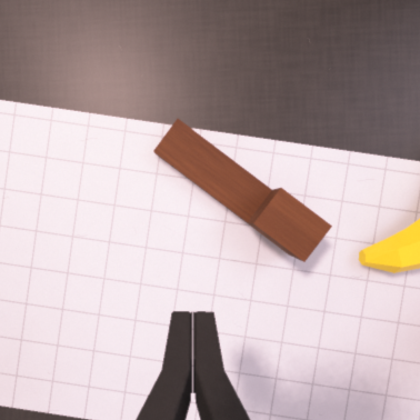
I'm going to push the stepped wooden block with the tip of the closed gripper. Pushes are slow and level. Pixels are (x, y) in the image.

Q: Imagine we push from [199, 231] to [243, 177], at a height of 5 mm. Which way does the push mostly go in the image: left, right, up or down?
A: up

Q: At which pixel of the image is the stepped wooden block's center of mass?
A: [256, 202]

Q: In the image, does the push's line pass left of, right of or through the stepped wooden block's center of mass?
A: Left of it

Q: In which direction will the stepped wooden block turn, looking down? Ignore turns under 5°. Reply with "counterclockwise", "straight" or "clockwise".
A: clockwise
